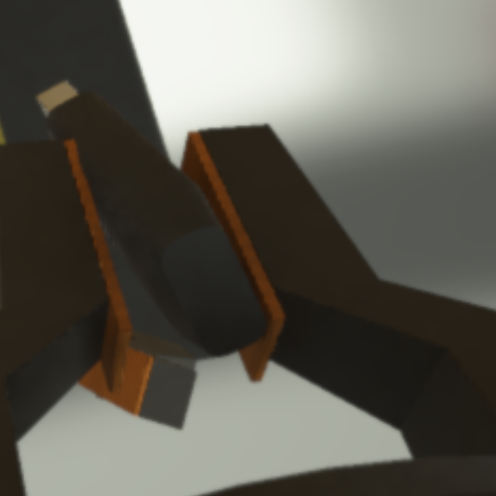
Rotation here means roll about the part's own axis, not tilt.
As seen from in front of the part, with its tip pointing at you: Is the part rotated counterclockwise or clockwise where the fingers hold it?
Clockwise
